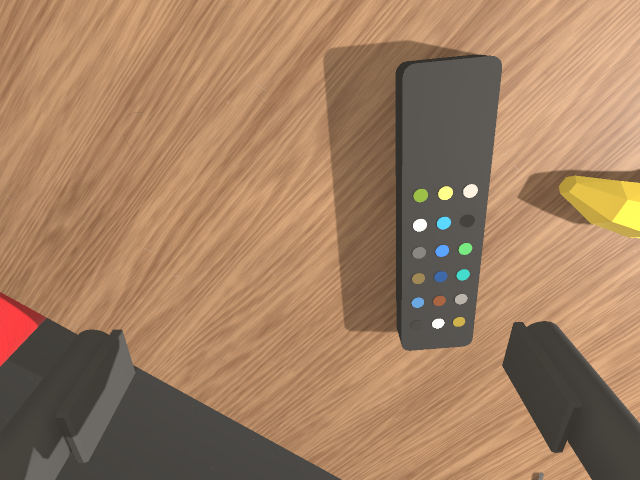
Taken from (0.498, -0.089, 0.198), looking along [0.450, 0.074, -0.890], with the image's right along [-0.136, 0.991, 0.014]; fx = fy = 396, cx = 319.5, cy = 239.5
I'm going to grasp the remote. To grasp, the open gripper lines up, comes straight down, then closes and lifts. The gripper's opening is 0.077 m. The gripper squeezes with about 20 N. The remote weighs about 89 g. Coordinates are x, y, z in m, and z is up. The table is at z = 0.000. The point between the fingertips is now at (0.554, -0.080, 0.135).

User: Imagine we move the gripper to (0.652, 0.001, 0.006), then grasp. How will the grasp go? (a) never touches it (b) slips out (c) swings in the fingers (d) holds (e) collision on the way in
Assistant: d
